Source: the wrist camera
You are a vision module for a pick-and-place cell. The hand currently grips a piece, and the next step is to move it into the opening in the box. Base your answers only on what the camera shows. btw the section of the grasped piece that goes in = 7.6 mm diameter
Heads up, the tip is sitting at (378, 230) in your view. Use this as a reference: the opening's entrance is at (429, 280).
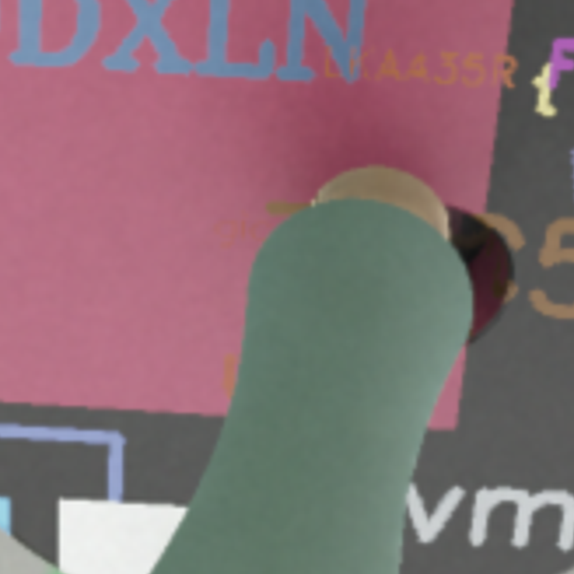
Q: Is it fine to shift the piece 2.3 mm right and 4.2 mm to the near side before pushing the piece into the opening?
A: Not yet. That move goes the wrong way. Swing the piece's back end 9° right, pivoting on its tip. Shift the piece 2.3 mm right and 4.2 mm to the far side. Then slide it straight in.
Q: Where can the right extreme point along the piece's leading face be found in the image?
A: (450, 225)
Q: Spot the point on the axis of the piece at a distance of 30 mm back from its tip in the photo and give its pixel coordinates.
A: (287, 557)
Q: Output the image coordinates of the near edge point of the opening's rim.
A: (419, 208)
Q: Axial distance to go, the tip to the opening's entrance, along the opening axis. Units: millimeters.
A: 1.7 mm
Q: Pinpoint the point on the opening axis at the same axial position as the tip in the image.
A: (431, 294)
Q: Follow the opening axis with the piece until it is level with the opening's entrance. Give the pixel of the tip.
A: (377, 216)
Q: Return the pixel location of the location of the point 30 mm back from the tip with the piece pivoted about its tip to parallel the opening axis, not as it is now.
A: (416, 563)
